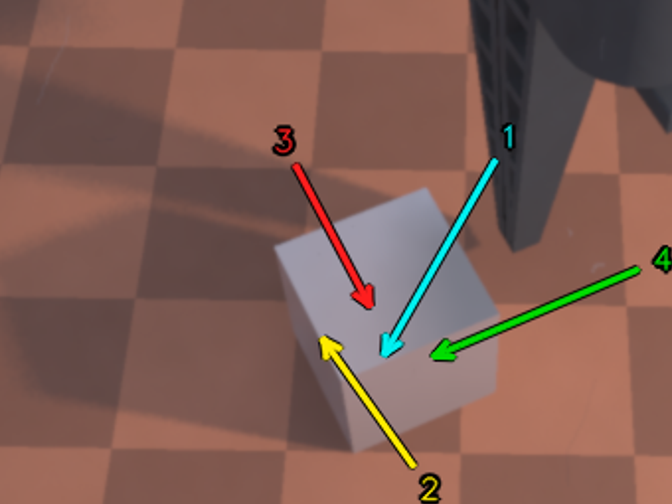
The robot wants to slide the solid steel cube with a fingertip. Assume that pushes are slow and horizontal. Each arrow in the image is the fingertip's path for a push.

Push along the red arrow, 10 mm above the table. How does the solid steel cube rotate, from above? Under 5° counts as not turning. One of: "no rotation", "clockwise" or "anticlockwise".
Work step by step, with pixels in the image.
The push goes from (296, 166) to (369, 304).
In the image, it goes mostly down.
The center of mass is at (389, 322). Projected to the push's height, it's at (391, 343).
The push's line passes through the center of mass.
Pushing down, through the center of mass, slides it with almost no turn.
Answer: no rotation
